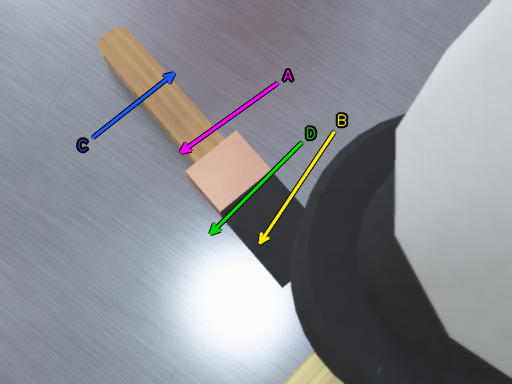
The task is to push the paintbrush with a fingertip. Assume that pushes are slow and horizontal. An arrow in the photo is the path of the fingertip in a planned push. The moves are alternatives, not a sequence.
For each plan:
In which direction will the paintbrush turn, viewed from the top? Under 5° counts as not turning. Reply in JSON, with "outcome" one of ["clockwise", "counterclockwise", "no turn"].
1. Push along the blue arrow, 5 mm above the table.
{"outcome": "clockwise"}
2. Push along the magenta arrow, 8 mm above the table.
{"outcome": "counterclockwise"}
